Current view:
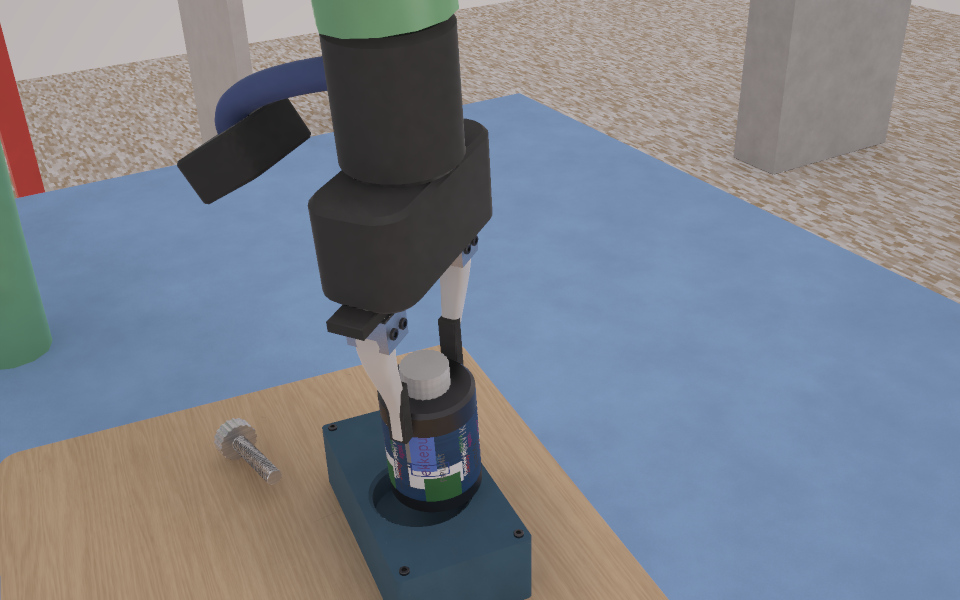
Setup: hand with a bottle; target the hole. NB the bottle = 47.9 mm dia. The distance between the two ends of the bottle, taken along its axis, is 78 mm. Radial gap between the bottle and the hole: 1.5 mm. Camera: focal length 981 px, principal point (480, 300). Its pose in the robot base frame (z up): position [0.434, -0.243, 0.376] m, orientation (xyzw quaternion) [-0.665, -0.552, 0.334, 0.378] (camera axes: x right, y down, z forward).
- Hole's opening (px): (421, 490)
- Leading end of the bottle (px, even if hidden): (436, 480)
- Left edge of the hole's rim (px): (372, 494)
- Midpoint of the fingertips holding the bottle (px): (428, 401)
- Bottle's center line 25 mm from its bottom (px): (432, 445)
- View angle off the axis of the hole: 50 deg
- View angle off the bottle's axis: 45 deg
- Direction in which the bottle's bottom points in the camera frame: [0.05, 0.82, 0.57]
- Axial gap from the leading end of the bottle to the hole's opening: 3 mm
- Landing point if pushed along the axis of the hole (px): (436, 484)
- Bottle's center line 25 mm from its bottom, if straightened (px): (434, 442)
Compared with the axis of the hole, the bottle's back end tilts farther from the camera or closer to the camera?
Closer
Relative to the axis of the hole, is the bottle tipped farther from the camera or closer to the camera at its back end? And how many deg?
5 deg closer
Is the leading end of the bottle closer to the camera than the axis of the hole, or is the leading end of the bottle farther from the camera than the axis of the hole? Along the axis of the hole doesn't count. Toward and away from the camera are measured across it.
Farther
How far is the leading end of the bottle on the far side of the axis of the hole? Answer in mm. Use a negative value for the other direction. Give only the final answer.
4
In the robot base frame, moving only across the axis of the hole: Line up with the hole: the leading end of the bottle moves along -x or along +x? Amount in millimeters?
3 mm +x
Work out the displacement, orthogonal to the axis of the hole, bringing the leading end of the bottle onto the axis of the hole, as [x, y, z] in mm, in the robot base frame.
[3.0, -8.6, 0.0]
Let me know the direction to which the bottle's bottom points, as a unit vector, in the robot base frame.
[-0.09, 0.04, -1.00]
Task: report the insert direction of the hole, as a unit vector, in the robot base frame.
[0.00, 0.00, -1.00]
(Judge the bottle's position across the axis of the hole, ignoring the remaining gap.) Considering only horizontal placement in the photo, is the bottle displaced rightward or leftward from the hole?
It's displaced rightward.
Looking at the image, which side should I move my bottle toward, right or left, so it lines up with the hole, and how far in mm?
Left, 8 mm
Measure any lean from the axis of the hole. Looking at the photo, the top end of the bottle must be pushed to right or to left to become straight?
right
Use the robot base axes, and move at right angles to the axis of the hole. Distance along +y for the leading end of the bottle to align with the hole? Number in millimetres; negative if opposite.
-9
